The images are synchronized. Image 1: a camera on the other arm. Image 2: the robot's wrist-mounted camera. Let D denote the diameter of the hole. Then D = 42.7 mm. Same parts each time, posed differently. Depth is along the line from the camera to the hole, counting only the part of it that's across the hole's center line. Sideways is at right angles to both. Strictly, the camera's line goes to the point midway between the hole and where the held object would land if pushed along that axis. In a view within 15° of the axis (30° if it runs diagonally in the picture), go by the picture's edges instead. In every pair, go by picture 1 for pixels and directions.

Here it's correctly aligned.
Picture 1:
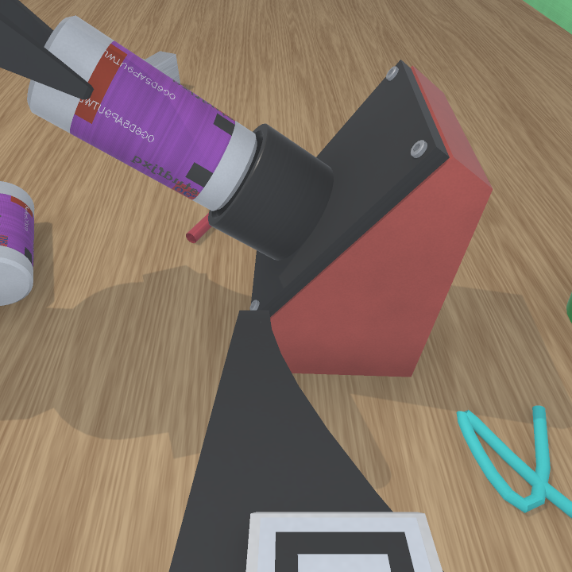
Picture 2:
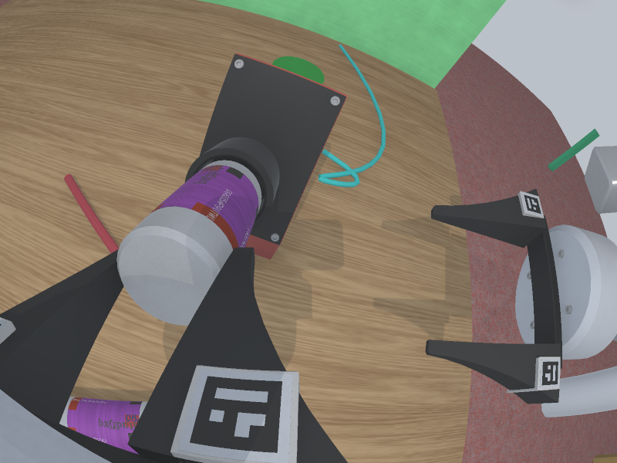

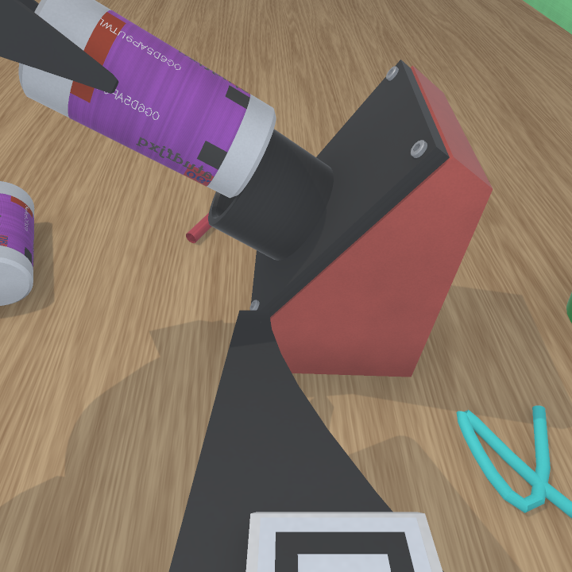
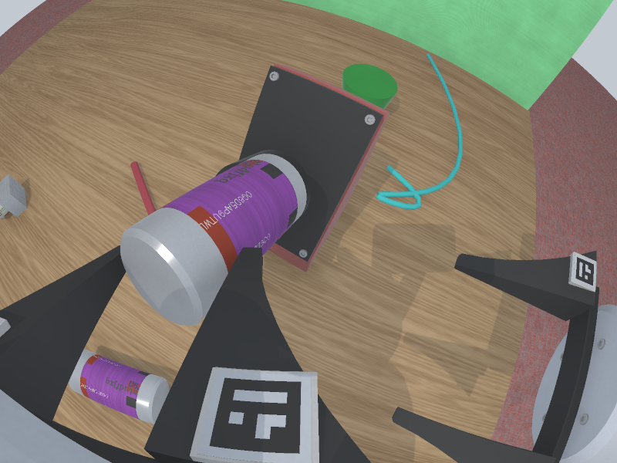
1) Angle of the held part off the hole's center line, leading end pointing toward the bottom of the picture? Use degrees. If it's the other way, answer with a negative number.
-3

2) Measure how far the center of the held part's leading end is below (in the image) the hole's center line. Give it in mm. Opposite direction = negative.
-11

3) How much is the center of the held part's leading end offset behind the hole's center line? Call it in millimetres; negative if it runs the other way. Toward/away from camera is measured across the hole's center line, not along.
-21

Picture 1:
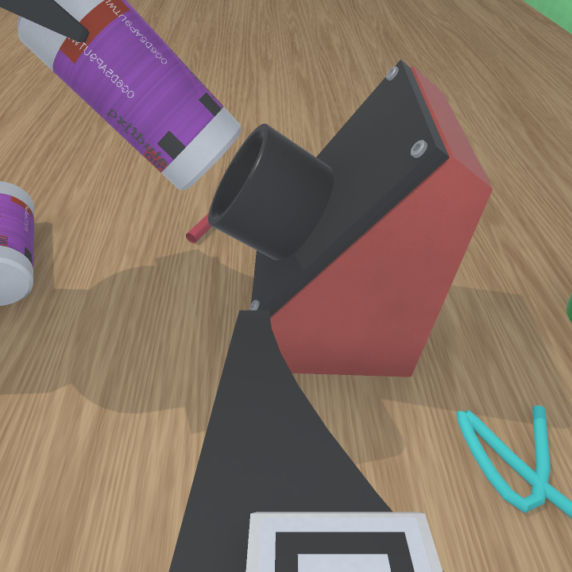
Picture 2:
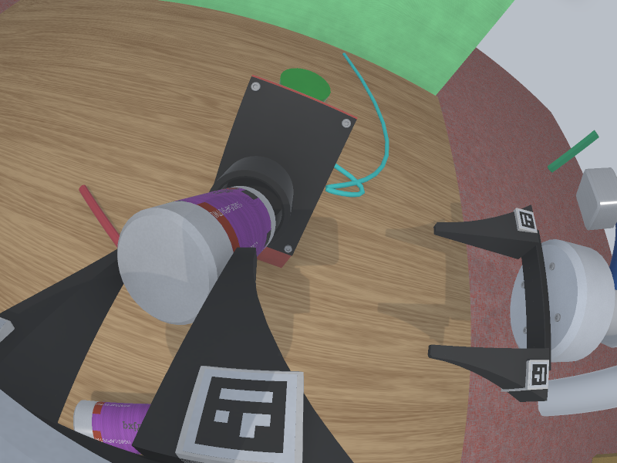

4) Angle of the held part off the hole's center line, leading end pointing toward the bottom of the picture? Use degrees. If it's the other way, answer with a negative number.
15

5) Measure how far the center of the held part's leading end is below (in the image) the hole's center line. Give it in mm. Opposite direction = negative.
0

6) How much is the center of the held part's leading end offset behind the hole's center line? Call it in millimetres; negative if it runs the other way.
1

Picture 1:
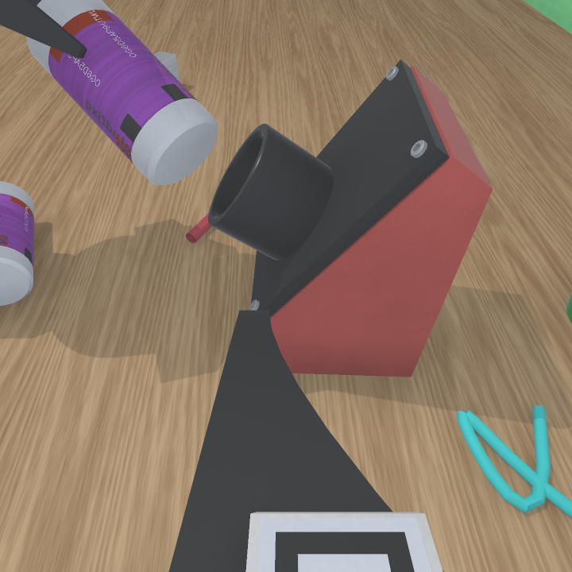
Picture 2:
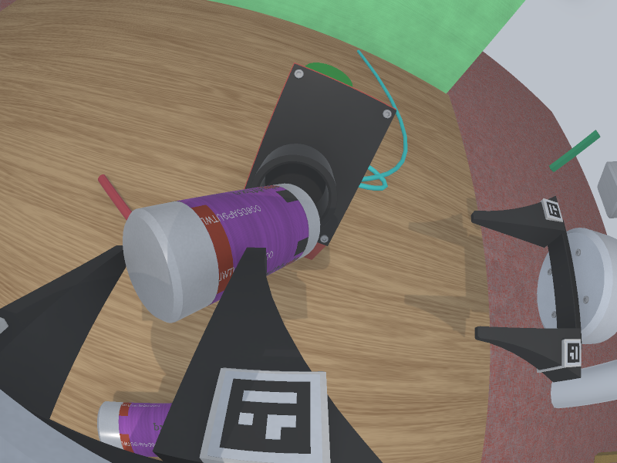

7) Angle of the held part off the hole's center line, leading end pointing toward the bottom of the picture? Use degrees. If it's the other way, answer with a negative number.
15

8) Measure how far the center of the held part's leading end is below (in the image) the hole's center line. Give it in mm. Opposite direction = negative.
4

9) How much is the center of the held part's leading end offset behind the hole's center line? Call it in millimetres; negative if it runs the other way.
2

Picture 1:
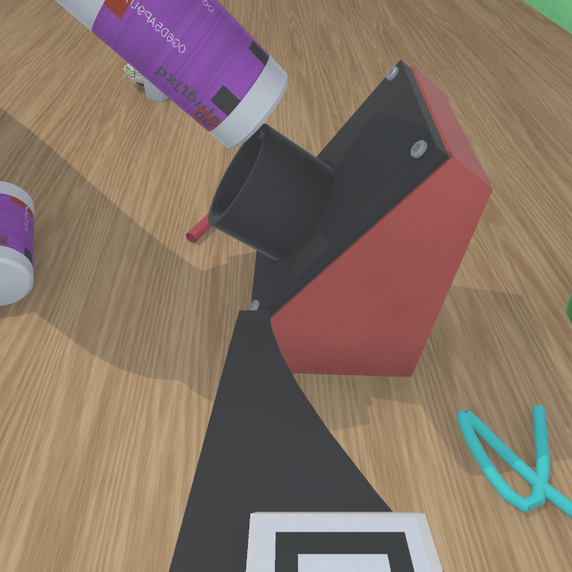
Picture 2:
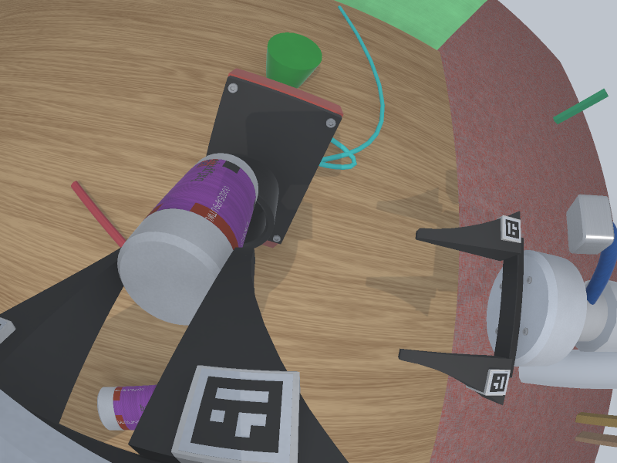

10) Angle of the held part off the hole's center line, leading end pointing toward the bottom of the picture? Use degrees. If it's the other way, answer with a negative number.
9

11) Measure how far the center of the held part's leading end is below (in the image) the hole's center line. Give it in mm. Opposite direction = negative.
-28

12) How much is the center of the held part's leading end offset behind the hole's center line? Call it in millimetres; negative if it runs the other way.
-3
